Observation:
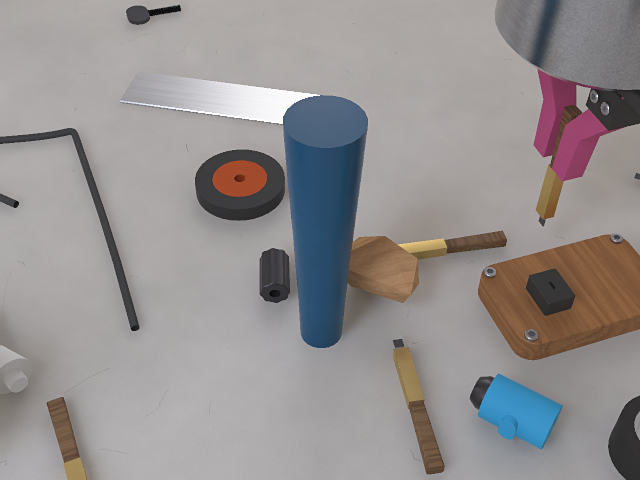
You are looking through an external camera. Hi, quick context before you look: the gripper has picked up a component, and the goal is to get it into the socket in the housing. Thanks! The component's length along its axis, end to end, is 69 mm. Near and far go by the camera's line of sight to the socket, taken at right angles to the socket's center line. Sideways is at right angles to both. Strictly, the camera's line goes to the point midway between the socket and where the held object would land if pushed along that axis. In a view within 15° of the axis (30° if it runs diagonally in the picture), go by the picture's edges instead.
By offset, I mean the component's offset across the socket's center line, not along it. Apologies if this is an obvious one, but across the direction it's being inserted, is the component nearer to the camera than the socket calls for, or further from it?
further
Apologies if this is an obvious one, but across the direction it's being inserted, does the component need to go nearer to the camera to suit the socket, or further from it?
nearer
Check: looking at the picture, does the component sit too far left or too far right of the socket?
Too far left
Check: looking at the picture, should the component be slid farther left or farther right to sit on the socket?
Farther right
